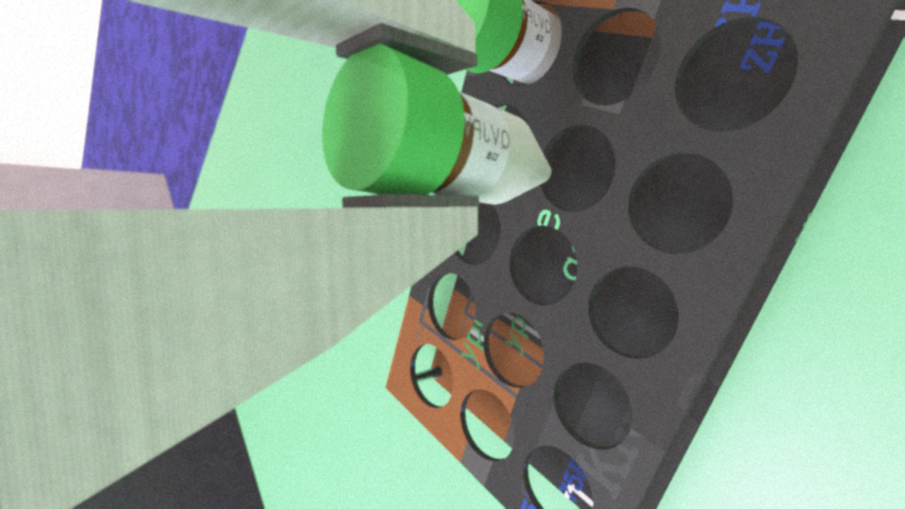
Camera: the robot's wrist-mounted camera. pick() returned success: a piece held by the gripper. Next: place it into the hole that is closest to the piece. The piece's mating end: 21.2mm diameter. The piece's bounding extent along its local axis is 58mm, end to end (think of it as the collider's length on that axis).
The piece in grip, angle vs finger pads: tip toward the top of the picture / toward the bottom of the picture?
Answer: down

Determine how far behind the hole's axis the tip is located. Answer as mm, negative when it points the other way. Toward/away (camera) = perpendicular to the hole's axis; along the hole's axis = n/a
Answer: +0.8

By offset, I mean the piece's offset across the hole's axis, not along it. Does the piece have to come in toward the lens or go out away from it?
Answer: in

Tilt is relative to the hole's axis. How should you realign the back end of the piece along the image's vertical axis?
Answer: Tilt it down

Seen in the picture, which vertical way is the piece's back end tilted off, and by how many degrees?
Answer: Up, 4.5°

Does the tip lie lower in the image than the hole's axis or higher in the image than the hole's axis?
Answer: lower

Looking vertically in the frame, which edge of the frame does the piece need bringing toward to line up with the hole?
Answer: The top edge

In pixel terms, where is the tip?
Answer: (542, 172)

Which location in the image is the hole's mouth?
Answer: (574, 168)

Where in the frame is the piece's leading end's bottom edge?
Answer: (539, 182)

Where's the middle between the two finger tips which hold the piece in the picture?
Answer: (455, 136)

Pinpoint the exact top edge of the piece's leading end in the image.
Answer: (544, 162)

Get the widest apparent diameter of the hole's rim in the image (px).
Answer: 89

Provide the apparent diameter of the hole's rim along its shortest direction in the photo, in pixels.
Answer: 75

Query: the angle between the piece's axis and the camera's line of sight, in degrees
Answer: 34.9

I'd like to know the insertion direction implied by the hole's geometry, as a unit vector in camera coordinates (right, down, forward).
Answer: [0.70, -0.04, 0.71]

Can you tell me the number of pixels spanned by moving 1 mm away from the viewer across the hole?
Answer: 3.1

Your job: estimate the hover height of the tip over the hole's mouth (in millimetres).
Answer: 14.3

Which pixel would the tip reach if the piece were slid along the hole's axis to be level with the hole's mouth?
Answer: (570, 177)
